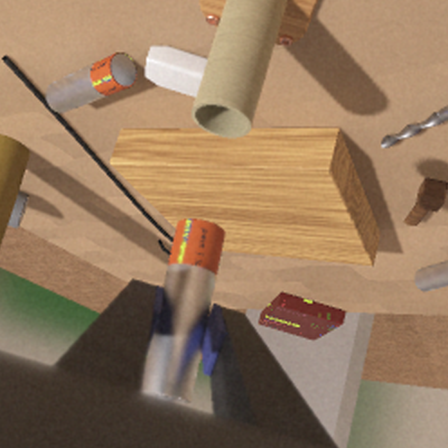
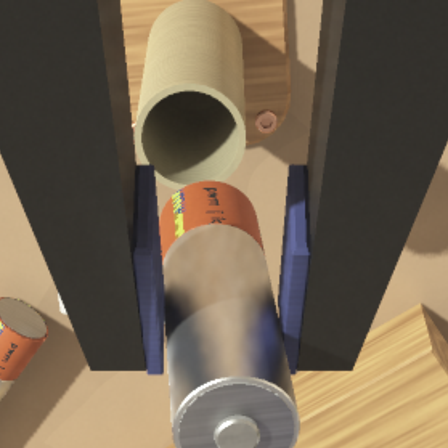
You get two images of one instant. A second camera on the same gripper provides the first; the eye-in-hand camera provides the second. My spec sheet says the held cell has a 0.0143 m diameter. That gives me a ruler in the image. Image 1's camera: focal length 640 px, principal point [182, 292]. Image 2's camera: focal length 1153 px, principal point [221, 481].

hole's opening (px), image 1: [221, 120]
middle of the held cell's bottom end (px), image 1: [201, 227]
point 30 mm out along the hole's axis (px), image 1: [194, 208]
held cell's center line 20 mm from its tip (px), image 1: [187, 293]
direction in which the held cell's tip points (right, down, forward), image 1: [0.20, -0.95, 0.24]
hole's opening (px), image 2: [190, 139]
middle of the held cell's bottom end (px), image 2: [208, 226]
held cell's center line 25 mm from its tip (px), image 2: [220, 315]
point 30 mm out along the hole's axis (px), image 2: [185, 218]
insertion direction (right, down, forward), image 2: [0.00, -0.62, 0.78]
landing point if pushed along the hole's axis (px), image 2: [210, 131]
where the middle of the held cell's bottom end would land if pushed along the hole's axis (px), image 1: [232, 122]
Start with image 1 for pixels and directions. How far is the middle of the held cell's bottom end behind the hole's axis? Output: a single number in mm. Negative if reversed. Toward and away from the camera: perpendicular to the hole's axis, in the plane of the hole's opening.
-1
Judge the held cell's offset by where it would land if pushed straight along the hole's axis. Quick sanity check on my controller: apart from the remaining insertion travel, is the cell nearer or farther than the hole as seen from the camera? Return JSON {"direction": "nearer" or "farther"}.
{"direction": "nearer"}
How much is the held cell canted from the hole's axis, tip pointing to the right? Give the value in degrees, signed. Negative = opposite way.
-4
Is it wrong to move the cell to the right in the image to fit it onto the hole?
Yes
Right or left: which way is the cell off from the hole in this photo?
It's off to the right.
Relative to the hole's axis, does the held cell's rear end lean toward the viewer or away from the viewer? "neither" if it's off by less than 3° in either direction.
neither
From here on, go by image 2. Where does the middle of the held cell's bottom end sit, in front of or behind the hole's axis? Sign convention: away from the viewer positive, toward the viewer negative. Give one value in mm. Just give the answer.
-2
